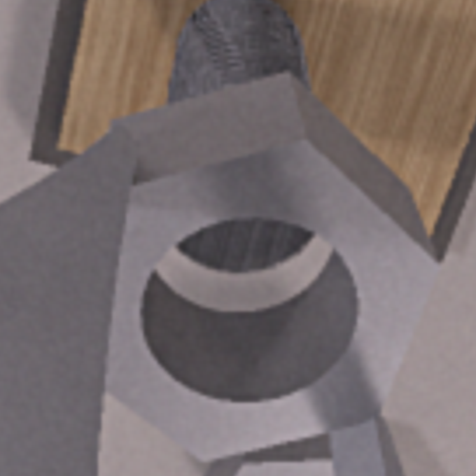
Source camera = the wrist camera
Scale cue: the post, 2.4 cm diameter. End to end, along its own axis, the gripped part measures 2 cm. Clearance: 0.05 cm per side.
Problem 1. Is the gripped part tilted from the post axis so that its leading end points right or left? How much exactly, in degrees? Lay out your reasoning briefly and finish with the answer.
Leading end at [240, 230]
20 mm back along its center line: [249, 313]
If it were straight, that would be at [240, 304]
The difference has a component of 9.5 px right
At about 8.76 px/mm, that's 9.5 / 8.76 = 1.1 mm
Its back end leans asin(1.1 / 20) = 3° that way, so its leading end points left
Answer: left, 3°

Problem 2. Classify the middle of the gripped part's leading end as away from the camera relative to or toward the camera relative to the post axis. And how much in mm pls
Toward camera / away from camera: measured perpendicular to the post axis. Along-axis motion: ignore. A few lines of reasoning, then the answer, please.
Leading end at [240, 230], post at [239, 199]
Gap along the axis ≈ 6.2 mm
Pushed straight on, it lands at [240, 211]
Its miss has a component of 11.3 px away from the camera
Scale that way ≈ 6.91 px/mm
Offset = 11.3 / 6.91 = 1.6 mm
Answer: away, 1.6 mm
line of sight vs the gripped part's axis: 28°
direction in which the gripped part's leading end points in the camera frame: [-0.05, -0.54, 0.84]
